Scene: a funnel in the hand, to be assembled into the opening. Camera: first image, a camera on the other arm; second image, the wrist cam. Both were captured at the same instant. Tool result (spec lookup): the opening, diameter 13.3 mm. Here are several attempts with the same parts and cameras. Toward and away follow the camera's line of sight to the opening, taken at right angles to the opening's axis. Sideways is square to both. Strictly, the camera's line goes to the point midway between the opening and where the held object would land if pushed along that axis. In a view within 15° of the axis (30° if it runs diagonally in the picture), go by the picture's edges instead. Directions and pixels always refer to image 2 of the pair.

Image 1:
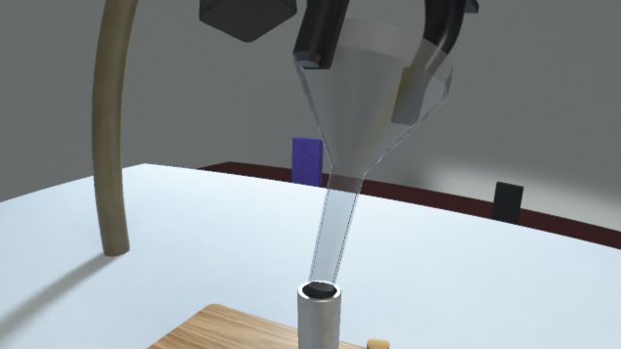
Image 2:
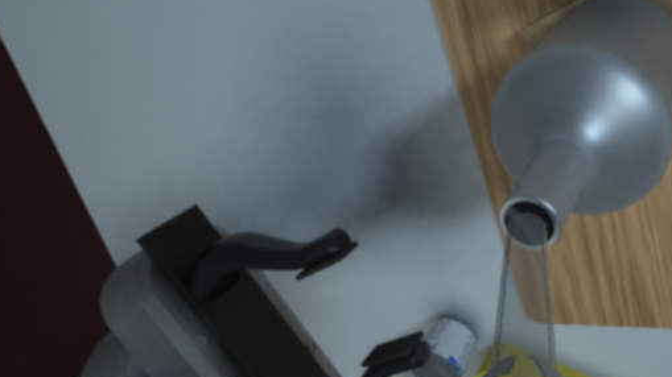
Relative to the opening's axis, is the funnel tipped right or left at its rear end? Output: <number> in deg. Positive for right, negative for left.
16.3
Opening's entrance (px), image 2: (528, 224)

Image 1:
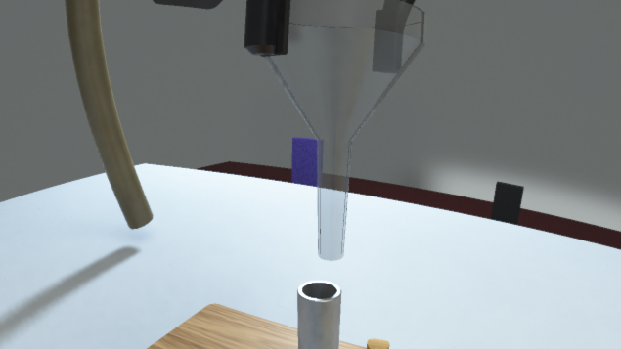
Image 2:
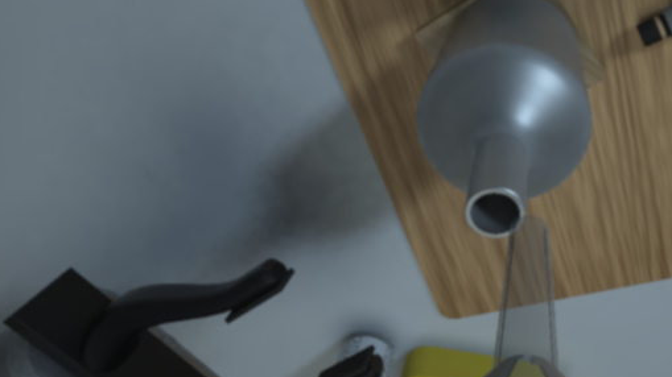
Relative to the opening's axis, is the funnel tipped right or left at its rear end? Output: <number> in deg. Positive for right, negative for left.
-0.5
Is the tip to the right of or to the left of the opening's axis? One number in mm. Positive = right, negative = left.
9.0
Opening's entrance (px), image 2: (495, 213)

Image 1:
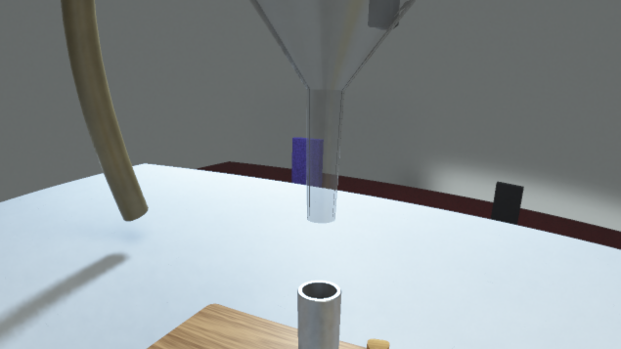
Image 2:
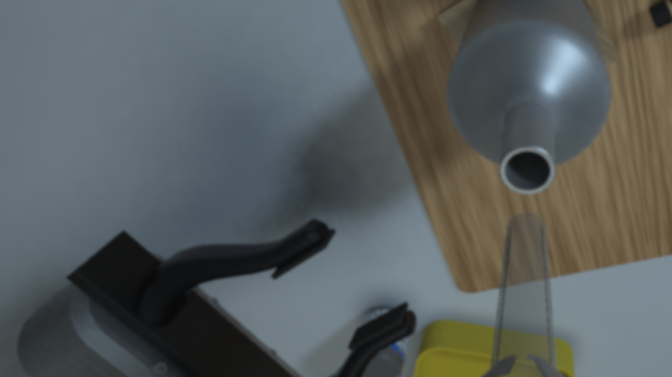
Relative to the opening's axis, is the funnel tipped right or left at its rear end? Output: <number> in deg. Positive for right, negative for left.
0.0
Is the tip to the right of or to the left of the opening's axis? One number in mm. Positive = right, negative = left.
0.0
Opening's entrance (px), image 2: (527, 171)

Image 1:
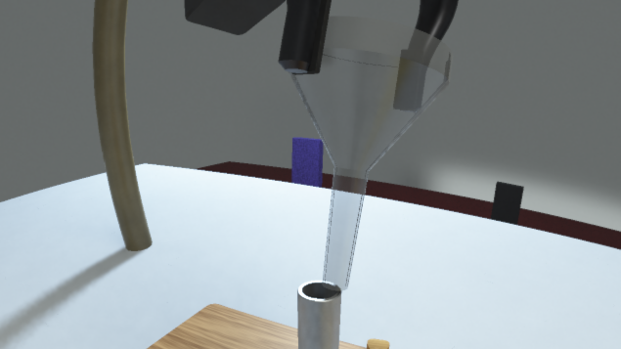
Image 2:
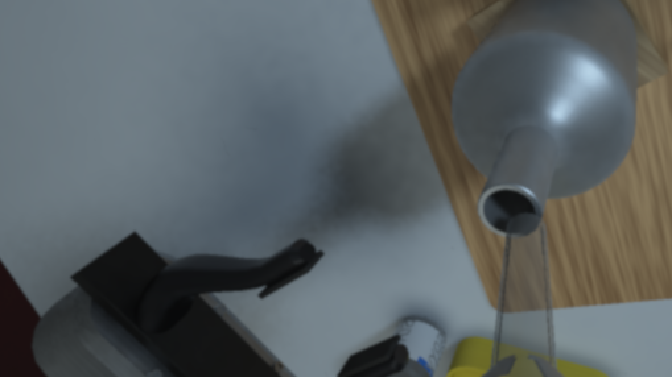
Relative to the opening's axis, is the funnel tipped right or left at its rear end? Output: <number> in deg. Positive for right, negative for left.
8.9
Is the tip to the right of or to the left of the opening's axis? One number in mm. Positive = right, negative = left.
5.3
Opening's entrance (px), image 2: (509, 212)
